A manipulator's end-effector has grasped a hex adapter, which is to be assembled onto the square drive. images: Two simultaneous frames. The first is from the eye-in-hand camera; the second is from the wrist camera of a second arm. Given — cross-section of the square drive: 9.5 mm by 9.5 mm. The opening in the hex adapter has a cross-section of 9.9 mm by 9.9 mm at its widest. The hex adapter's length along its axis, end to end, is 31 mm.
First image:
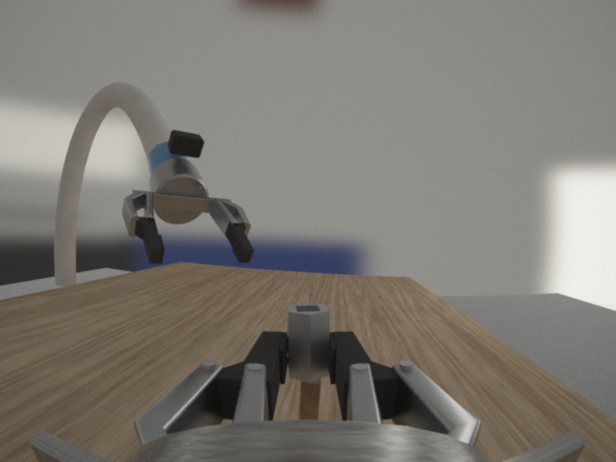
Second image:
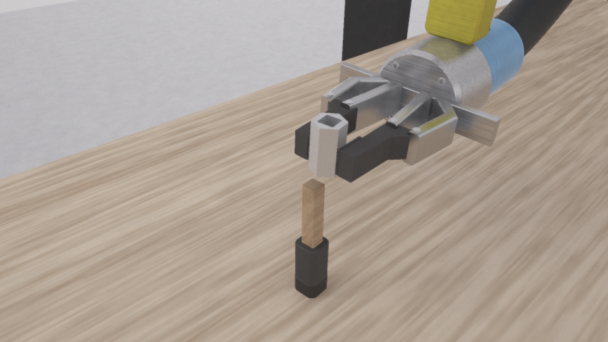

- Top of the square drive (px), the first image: (310, 378)
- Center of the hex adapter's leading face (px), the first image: (307, 372)
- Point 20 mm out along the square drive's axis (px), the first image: (313, 341)
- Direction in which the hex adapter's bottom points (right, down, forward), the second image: [-0.04, 0.82, 0.57]
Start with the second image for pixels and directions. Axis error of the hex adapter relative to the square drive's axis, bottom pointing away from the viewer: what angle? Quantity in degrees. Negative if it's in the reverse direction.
2
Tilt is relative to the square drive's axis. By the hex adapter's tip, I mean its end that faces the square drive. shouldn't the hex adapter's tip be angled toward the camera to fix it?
yes
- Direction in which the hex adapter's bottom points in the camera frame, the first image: [0.00, 1.00, 0.00]
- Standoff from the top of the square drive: 8 mm
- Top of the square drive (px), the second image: (313, 184)
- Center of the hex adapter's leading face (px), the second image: (325, 168)
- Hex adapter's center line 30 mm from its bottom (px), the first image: (307, 309)
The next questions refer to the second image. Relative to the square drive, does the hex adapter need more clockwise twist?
Yes.
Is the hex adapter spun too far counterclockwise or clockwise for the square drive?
Counterclockwise
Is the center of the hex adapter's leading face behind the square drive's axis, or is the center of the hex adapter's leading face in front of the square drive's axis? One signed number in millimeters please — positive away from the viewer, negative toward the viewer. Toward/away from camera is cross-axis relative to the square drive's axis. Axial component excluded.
5
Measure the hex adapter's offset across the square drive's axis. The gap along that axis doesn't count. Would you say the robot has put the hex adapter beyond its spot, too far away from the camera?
Yes
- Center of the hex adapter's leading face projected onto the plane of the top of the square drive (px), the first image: (306, 386)
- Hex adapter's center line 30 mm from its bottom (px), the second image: (329, 122)
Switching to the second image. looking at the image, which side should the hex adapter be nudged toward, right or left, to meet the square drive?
left
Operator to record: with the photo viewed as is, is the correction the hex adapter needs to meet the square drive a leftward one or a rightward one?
Leftward
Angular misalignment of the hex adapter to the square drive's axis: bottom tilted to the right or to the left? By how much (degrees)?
Left, 2°
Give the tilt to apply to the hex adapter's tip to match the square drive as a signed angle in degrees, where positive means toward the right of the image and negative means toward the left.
+2°
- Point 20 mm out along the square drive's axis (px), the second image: (314, 154)
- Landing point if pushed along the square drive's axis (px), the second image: (325, 180)
